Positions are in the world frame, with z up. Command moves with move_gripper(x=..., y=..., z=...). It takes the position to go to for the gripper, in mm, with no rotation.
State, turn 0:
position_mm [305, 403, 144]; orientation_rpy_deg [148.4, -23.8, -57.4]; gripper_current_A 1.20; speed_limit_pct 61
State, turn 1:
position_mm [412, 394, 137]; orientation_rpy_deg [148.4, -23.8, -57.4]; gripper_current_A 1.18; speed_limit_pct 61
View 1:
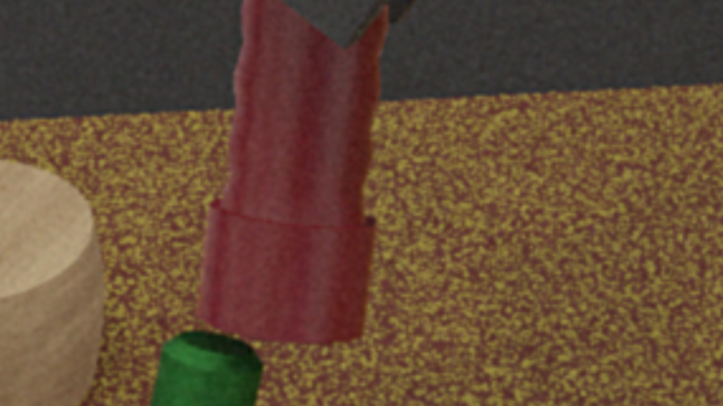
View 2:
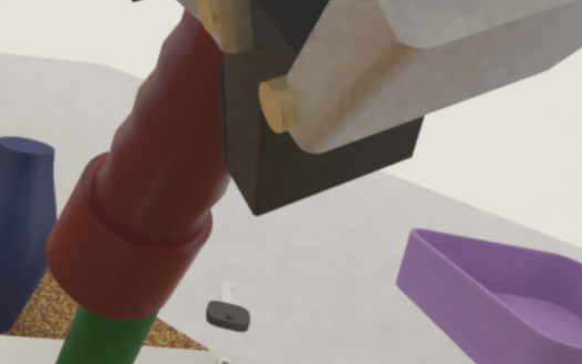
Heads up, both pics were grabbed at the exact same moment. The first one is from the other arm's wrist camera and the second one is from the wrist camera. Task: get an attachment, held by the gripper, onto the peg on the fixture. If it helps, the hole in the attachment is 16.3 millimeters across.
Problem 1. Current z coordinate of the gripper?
137
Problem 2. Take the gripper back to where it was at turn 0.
move_gripper(x=305, y=403, z=144)
